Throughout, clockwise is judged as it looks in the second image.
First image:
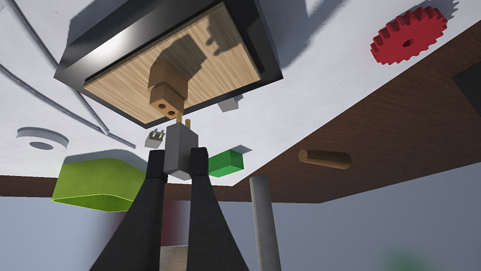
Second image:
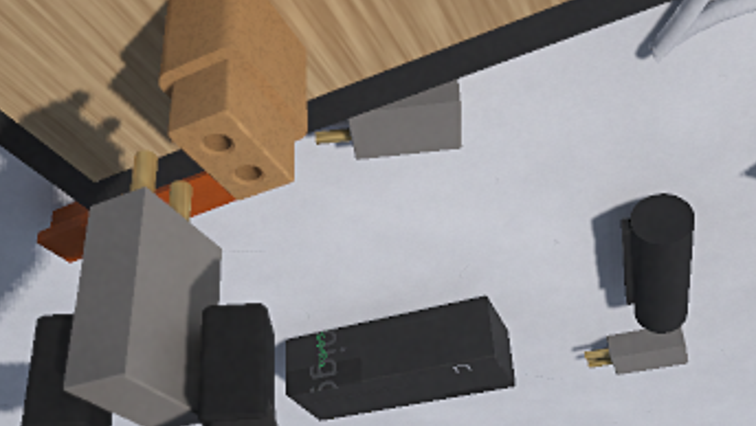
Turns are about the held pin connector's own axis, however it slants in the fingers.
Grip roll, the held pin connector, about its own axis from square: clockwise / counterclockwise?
Counterclockwise
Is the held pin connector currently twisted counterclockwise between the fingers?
Yes
